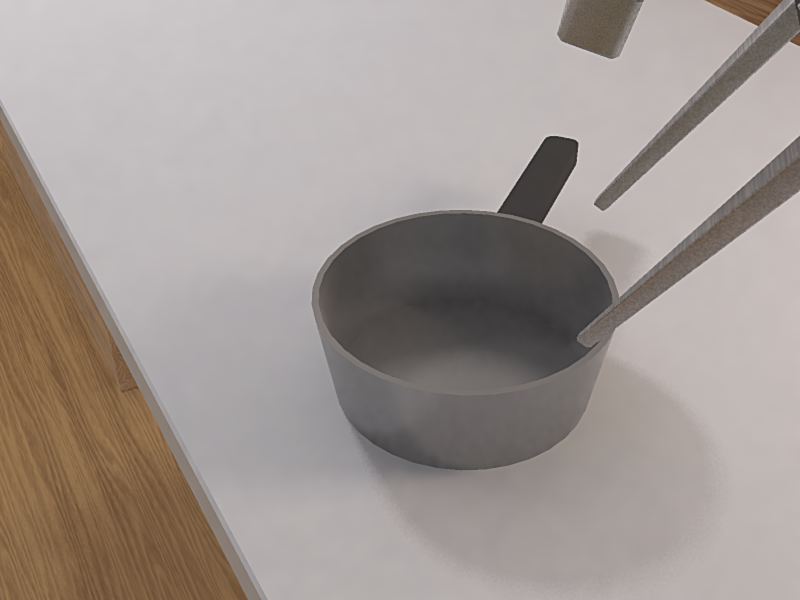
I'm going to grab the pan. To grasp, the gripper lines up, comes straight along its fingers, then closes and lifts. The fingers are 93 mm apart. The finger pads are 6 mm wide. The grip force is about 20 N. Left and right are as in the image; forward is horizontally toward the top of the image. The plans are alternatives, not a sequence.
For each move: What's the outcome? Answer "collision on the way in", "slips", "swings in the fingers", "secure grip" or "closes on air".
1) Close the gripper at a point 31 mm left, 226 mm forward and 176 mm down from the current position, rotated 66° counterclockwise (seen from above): collision on the way in
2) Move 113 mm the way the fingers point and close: swings in the fingers
